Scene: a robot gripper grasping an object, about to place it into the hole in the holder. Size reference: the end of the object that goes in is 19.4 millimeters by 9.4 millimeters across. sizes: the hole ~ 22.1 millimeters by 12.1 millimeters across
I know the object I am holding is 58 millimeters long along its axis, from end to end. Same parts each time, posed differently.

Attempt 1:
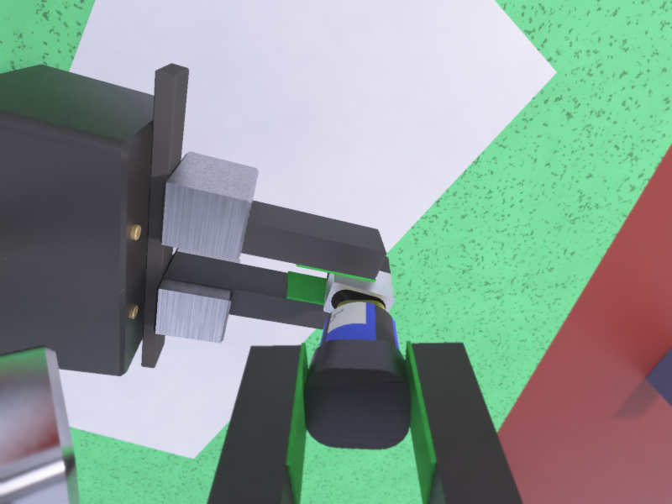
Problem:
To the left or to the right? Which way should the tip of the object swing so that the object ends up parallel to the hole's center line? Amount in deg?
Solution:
2° left

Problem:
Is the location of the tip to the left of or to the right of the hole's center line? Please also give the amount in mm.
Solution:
1 mm right

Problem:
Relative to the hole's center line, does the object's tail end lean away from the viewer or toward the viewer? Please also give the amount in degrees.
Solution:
15° toward

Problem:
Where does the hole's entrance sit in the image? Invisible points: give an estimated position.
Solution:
(358, 305)

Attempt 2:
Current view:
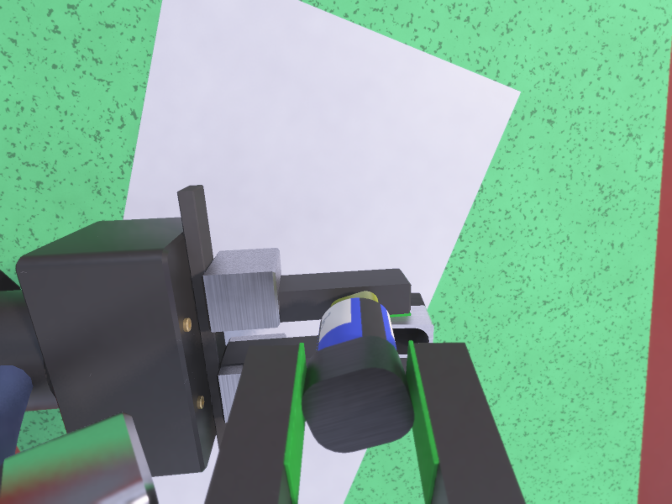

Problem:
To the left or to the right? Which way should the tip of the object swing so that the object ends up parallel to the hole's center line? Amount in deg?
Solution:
1° right

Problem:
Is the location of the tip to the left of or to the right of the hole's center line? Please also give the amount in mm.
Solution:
17 mm left

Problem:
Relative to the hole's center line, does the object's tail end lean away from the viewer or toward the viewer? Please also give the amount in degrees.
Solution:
1° away

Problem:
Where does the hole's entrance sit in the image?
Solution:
(401, 341)

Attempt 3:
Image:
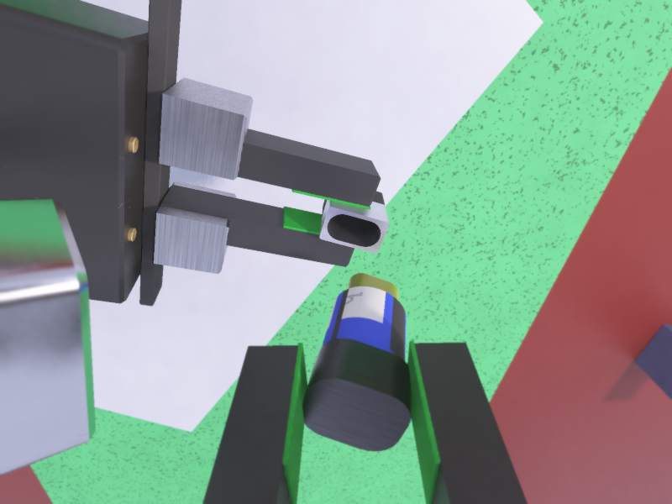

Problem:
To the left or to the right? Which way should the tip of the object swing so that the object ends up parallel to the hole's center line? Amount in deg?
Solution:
9° left

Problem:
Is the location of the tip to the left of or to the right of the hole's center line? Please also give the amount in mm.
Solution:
6 mm right

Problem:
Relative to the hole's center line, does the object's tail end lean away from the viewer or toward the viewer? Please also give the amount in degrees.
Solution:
3° toward

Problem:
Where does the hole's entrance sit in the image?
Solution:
(354, 230)

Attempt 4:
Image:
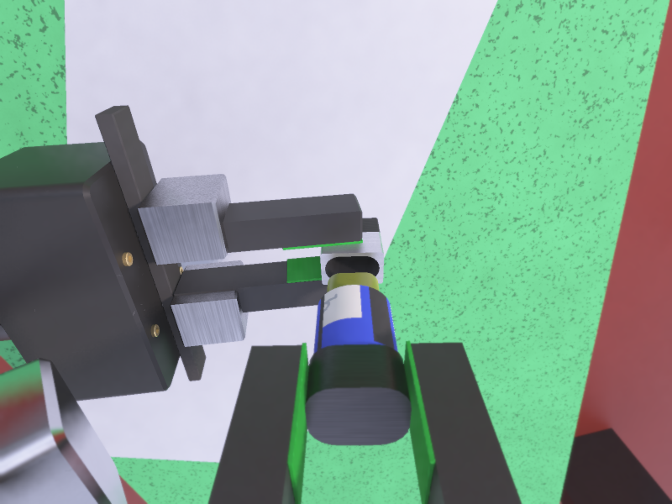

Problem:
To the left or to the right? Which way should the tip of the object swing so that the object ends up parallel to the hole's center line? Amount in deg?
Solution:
0°

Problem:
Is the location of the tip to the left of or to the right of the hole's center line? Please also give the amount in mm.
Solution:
0 mm

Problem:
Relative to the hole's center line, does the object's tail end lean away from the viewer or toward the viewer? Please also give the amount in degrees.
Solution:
0°

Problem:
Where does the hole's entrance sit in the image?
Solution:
(352, 268)

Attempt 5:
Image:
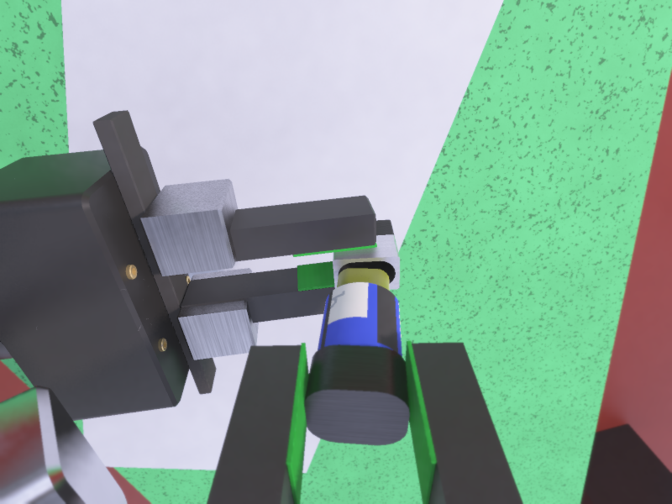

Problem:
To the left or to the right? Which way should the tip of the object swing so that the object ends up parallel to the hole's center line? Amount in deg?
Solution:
5° left

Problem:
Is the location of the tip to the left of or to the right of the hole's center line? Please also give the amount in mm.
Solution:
1 mm left

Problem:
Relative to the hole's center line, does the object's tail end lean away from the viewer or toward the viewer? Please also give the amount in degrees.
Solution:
2° away

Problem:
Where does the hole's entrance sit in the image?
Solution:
(366, 274)

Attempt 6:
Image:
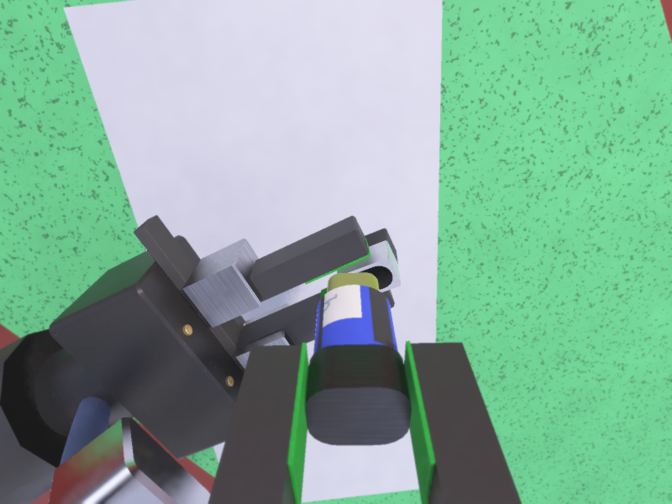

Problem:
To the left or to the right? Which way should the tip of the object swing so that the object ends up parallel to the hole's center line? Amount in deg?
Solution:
3° right

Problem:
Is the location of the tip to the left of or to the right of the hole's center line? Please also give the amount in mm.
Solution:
6 mm left

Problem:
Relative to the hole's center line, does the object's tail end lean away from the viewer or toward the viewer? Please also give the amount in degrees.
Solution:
3° away

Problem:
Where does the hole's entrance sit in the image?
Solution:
(368, 281)
